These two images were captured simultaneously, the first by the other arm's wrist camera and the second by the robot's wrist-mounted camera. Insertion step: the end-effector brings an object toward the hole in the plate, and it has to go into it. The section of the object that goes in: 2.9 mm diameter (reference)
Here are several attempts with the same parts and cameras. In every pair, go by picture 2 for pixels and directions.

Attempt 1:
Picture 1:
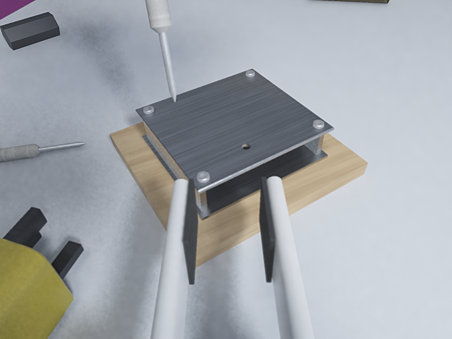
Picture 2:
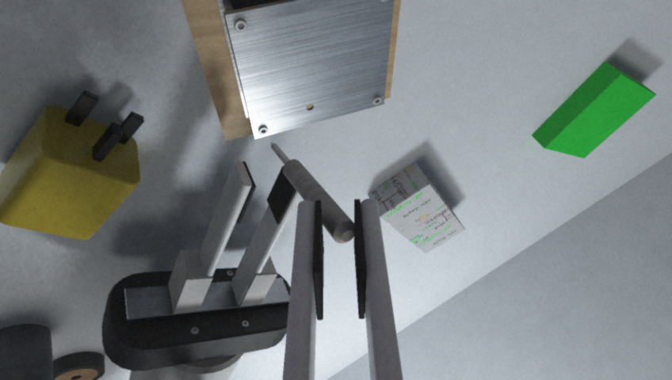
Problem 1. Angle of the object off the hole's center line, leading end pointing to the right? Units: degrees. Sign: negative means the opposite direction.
-10
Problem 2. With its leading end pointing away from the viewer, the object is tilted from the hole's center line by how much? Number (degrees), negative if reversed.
18
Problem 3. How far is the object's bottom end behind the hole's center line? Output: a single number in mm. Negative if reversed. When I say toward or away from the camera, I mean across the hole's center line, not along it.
-17
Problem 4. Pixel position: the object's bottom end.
(271, 142)

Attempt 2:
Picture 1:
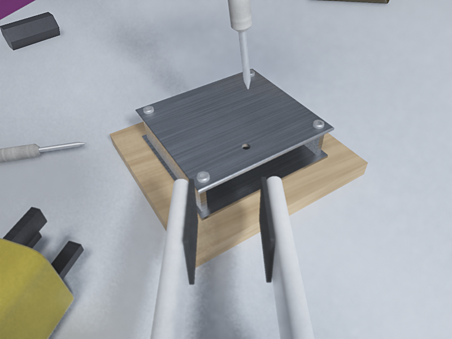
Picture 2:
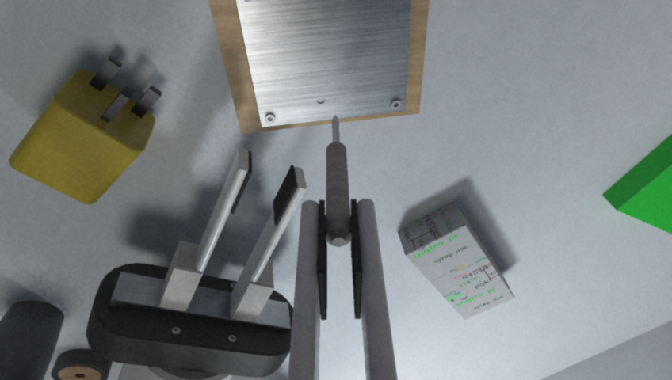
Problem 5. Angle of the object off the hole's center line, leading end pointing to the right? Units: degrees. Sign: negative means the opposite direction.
6
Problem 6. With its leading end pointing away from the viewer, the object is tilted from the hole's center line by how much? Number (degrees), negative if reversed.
2
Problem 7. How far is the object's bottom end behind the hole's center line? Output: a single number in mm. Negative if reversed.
-5
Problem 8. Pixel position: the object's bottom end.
(335, 115)

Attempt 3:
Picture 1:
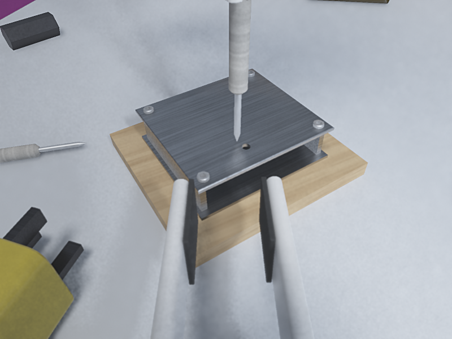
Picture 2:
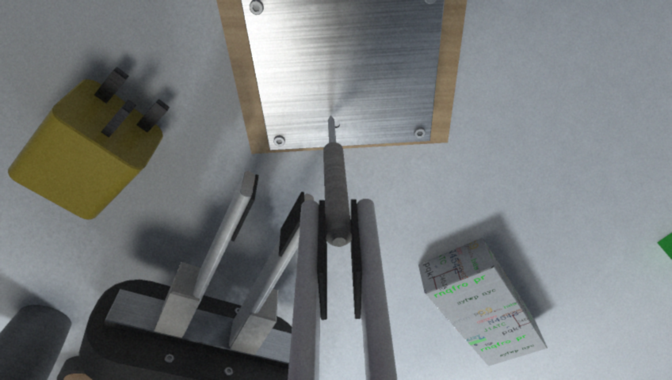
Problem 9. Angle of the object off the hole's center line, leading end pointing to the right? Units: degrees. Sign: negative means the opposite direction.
-2
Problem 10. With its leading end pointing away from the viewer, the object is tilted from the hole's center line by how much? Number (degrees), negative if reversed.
0
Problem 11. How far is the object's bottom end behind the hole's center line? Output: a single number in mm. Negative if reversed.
-5
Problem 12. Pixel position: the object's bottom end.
(330, 115)
